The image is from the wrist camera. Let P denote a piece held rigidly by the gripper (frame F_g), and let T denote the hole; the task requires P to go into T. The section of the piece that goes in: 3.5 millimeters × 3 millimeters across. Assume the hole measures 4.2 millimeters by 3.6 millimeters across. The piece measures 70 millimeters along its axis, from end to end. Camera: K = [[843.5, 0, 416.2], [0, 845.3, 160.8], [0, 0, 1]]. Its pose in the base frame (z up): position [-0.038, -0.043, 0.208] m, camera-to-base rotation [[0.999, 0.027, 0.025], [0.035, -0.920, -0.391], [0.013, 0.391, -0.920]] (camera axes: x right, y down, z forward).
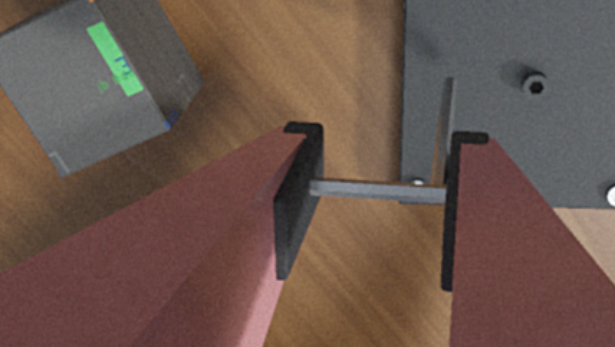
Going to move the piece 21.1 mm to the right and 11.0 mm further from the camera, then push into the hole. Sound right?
No. Swing the piece's tail end 5° to the right, pivoting on its tip. Then make that move, and slide it straight in.

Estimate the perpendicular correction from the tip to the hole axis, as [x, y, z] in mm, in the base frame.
[23.7, -2.9, 0.0]

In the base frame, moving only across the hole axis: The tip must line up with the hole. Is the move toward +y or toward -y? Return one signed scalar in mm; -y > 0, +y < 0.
2.9

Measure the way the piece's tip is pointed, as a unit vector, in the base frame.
[0.08, 0.00, -1.00]
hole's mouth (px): (536, 88)
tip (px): (450, 82)
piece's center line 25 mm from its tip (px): (446, 114)
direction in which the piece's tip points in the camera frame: [0.07, -0.39, 0.92]
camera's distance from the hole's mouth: 23.0 cm
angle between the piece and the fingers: 0°
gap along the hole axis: 6.1 mm
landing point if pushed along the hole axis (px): (449, 75)
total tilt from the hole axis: 5°
